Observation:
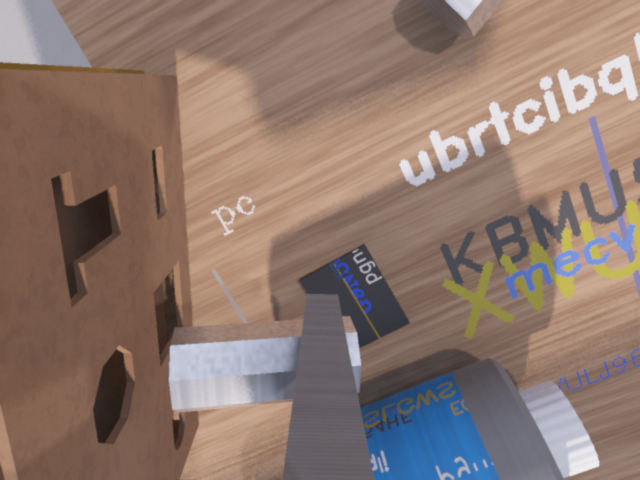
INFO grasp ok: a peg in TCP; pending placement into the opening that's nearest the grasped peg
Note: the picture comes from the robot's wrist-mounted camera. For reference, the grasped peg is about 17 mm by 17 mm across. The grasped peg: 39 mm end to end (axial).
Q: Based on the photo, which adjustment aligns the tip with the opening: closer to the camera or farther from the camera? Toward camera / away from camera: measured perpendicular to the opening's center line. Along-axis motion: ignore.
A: closer

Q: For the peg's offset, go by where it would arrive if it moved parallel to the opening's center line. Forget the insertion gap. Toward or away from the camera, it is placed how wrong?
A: Too far away from the camera

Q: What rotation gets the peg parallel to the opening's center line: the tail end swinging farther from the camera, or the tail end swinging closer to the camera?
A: closer

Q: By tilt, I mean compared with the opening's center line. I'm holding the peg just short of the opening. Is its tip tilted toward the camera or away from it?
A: Toward the camera.

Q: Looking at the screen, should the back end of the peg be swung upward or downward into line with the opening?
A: downward

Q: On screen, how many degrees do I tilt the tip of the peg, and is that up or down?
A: 6°, up

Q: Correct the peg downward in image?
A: Yes

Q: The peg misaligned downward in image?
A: No

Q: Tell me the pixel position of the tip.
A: (176,369)

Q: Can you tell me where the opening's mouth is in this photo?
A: (116,394)

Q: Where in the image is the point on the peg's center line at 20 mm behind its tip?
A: (268,362)

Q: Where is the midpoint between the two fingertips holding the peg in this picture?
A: (319,348)

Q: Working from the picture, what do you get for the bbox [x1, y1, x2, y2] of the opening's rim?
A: [93, 346, 134, 444]

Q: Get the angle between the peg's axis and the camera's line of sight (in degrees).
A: 81

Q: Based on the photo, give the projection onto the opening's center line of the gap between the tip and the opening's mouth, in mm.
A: 9.5

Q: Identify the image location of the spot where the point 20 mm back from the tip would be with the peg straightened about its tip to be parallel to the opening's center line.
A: (267,372)

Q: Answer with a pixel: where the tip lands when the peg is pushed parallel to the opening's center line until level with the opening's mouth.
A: (132,368)

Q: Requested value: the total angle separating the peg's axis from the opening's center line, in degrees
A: 9

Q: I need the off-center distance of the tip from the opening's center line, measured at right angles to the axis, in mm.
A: 8.5
